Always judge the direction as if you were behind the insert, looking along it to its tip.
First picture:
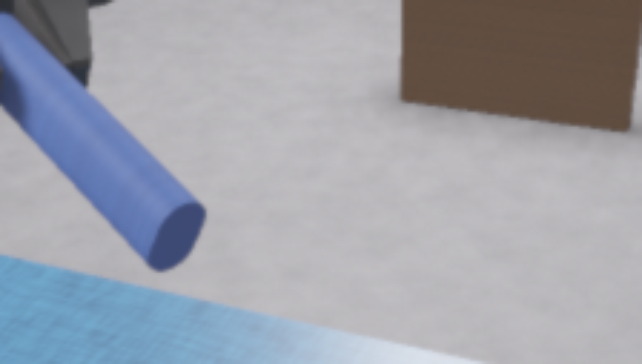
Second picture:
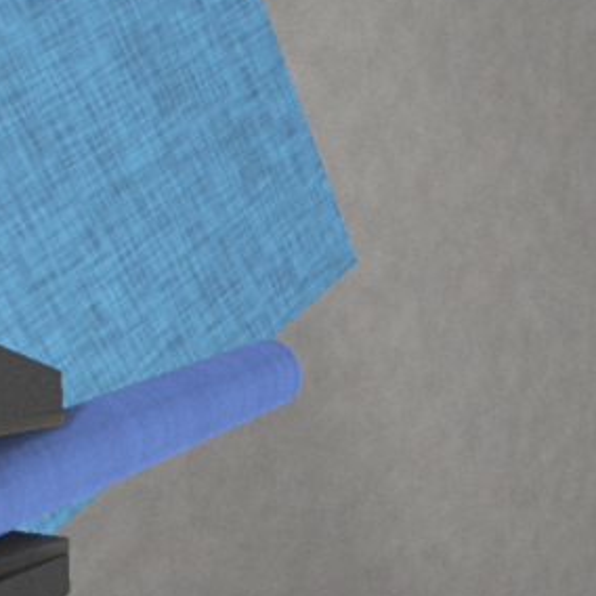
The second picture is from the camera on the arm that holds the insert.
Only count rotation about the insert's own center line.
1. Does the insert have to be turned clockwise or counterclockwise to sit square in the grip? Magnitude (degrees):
clockwise, 12.6°
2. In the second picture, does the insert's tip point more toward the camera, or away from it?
away
